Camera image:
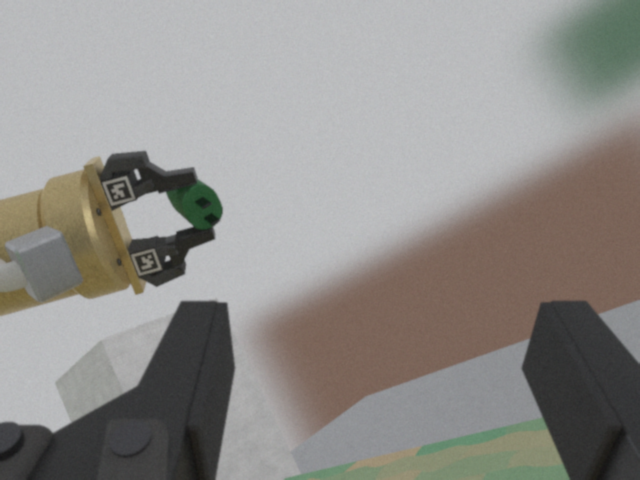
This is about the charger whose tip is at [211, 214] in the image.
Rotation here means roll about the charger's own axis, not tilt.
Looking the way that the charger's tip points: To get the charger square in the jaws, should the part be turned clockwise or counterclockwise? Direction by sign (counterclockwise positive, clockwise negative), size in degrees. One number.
11

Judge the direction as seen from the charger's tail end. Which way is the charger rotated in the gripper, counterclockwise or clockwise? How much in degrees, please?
clockwise, 11 degrees

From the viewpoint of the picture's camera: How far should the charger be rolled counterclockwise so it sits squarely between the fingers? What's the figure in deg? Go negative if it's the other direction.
-11
